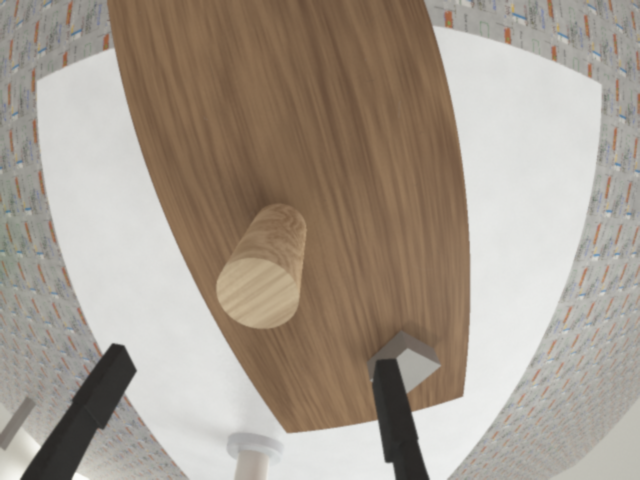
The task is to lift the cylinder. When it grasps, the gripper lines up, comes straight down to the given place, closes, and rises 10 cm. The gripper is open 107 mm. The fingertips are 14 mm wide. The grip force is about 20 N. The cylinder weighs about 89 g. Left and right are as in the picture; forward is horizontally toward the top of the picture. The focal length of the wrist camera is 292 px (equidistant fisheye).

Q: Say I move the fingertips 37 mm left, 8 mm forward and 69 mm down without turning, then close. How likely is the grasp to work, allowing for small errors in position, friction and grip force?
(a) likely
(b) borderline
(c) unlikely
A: c

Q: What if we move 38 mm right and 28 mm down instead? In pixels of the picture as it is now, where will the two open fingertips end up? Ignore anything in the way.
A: [222, 329] and [440, 325]

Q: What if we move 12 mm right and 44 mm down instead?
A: [186, 307] and [383, 309]

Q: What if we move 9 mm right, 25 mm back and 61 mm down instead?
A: [201, 323] and [369, 325]

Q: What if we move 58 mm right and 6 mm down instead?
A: [252, 363] and [491, 349]

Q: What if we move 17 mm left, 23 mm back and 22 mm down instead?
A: [139, 357] and [327, 372]

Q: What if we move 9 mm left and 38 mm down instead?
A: [149, 310] and [343, 317]

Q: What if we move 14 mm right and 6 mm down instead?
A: [162, 353] and [404, 360]

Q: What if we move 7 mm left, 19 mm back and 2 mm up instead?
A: [132, 386] and [352, 406]
